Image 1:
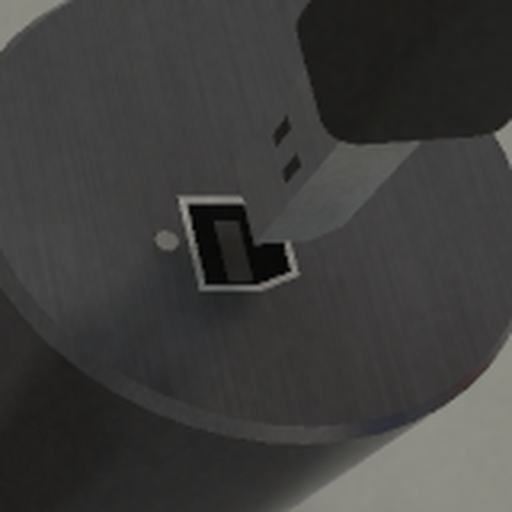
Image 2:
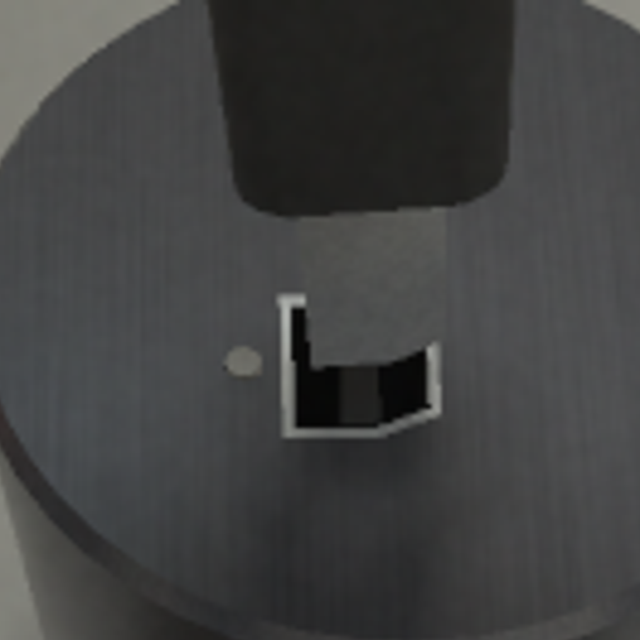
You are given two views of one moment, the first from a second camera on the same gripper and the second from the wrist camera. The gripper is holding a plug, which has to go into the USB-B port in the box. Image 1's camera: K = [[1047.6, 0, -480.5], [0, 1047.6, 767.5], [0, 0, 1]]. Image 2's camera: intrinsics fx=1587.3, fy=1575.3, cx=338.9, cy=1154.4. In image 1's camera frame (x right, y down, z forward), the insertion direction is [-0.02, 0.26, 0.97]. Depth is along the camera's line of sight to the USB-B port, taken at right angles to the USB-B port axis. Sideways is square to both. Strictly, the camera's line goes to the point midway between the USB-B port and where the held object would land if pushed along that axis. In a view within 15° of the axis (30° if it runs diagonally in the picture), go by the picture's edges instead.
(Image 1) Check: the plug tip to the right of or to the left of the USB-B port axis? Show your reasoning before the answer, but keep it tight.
Lower end at [287, 203], USB-B port at [239, 243]
Gap along the axis ≈ 4.7 mm
Pushed straight in, it lands at [247, 245]
Its miss has a component of 7.4 px to the right
Scale that way ≈ 11.67 px/mm
Offset = 7.4 / 11.67 = 0.6 mm
Answer: right
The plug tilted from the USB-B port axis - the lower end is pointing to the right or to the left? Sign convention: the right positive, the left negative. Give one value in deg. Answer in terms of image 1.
3
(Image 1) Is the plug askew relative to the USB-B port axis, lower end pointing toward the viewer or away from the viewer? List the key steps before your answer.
Lower end at [287, 203]
10 mm back along its center line: [375, 98]
If it were straight, that would be at [386, 97]
The difference has a component of 6.4 px toward the viewer
At about 10.4 px/mm, that's 6.4 / 10.4 = 0.6 mm
Its back end leans asin(0.6 / 10) = 3° that way, so its lower end points away from the viewer
Answer: away
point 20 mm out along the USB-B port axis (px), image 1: [438, 28]
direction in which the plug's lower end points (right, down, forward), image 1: [0.06, 0.25, 0.97]
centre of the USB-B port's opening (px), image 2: [360, 366]
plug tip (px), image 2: [376, 305]
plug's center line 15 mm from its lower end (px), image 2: [364, 54]
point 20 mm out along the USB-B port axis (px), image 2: [376, 43]
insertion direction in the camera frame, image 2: [-0.02, 0.26, 0.97]
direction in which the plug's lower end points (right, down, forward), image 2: [0.06, 0.25, 0.97]
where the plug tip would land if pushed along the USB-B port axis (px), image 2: [372, 368]
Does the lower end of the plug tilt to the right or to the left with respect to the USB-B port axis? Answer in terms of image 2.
right
